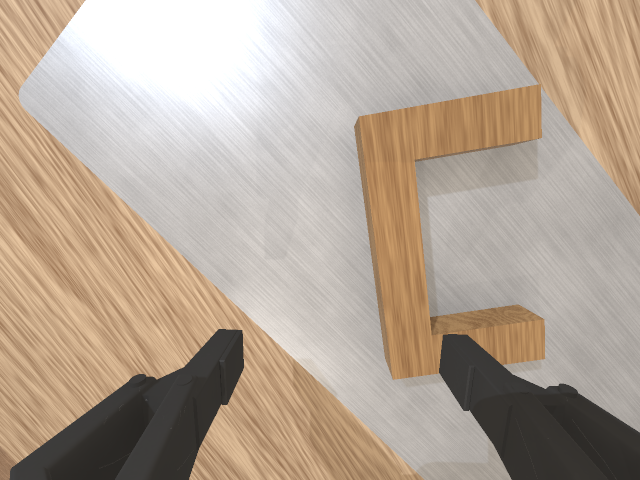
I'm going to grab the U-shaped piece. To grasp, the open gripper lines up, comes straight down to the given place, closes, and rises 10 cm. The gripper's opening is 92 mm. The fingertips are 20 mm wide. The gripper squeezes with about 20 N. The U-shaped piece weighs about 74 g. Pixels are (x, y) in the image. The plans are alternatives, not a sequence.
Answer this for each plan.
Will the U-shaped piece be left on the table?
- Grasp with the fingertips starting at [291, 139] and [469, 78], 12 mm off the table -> Yes
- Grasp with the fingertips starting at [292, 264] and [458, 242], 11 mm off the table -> No
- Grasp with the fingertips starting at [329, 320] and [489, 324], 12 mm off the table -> Yes
